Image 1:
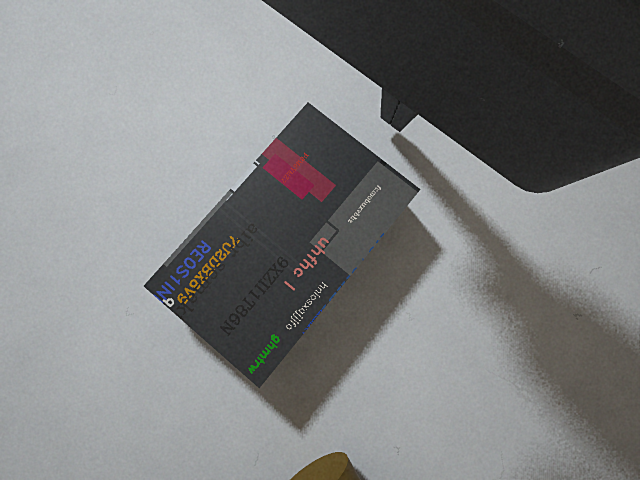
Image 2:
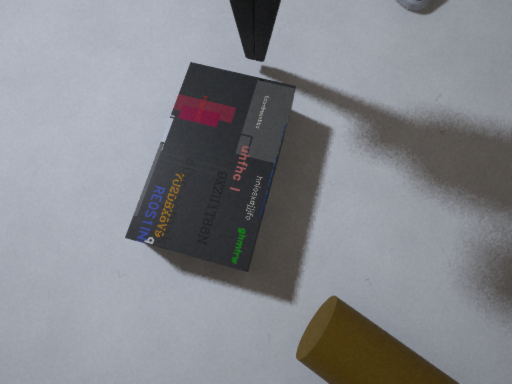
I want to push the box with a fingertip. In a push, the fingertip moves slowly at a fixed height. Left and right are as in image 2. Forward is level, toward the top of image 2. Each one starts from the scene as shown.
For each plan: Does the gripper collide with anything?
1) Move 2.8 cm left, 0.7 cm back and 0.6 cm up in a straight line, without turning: No.
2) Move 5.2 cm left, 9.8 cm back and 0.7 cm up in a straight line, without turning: Yes.
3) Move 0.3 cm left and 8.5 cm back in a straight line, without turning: Yes.
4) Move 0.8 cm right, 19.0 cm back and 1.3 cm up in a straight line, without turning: Yes.
